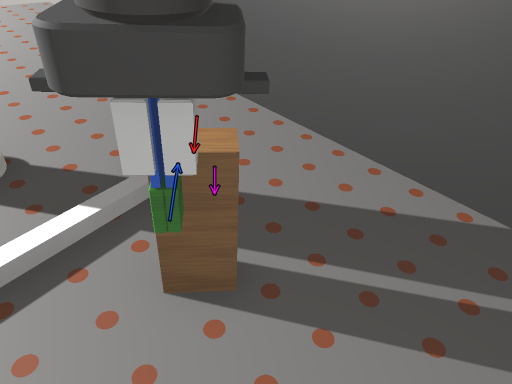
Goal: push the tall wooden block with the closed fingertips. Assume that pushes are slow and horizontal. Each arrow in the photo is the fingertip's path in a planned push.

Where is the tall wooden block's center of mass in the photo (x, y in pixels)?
(197, 216)

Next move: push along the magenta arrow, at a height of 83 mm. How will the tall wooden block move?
It starts to tip over.
